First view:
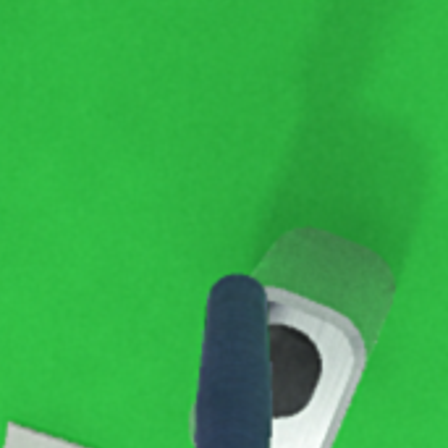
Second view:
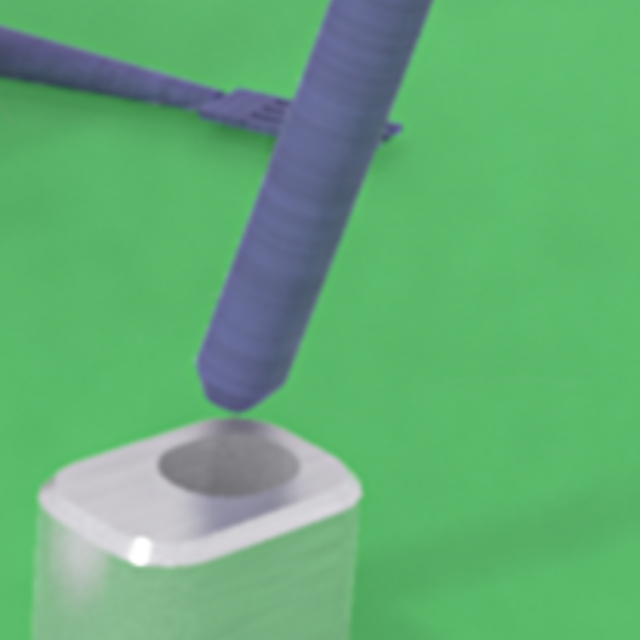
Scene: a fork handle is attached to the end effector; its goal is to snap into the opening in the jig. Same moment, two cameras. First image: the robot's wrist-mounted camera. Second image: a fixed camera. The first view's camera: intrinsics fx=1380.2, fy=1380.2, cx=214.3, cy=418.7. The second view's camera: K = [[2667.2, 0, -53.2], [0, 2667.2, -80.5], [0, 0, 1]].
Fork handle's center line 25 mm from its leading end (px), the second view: (294,231)
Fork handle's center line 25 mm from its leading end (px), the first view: (235,351)
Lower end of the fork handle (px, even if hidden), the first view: (237,307)
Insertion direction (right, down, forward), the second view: [-0.04, 0.96, 0.26]
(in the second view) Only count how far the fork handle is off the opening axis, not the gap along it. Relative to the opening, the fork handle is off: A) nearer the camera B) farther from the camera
B
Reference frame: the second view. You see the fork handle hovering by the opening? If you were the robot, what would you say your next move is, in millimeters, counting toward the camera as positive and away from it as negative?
+14.5 mm
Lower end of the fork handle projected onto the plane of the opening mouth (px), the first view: (240,302)
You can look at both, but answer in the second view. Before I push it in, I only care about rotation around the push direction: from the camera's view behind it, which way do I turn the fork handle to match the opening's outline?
Clockwise
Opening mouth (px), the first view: (277,371)
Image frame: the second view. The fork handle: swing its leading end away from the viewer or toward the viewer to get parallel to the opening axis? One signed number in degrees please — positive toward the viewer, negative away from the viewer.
1
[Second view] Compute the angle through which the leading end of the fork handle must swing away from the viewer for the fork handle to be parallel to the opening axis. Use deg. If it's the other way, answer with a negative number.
-1
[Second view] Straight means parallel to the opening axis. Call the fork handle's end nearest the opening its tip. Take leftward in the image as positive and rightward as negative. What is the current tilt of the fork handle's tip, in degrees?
15°
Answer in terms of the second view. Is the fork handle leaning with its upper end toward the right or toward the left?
Its upper end is leaning toward the right.
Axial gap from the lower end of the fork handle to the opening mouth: 2.4 mm
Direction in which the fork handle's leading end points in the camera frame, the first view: [0.02, -0.35, 0.94]
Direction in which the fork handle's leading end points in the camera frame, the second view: [-0.29, 0.91, 0.31]
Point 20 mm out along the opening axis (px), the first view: (250,419)
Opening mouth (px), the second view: (229,465)
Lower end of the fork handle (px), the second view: (230,397)
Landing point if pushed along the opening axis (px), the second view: (229,414)
